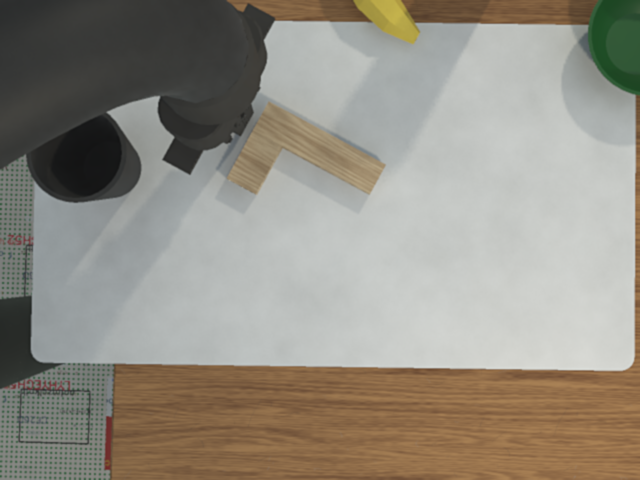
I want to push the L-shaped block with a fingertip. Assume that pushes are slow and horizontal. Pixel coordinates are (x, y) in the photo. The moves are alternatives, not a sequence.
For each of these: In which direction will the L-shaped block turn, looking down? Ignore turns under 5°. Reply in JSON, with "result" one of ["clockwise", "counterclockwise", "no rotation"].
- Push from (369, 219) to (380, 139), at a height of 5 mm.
{"result": "counterclockwise"}
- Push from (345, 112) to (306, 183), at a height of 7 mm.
{"result": "clockwise"}
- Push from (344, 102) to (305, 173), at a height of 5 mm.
{"result": "clockwise"}
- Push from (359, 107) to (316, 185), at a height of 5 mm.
{"result": "clockwise"}
